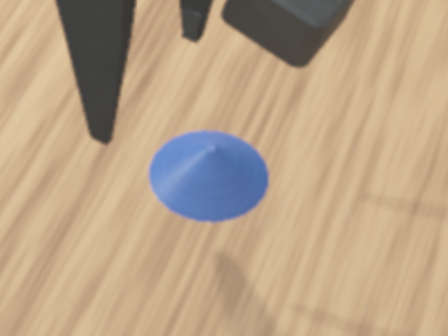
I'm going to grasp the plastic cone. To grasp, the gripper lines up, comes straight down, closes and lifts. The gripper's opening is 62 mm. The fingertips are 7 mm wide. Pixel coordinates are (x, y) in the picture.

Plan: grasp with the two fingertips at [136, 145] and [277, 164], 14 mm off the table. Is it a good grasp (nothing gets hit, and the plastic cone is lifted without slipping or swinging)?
No
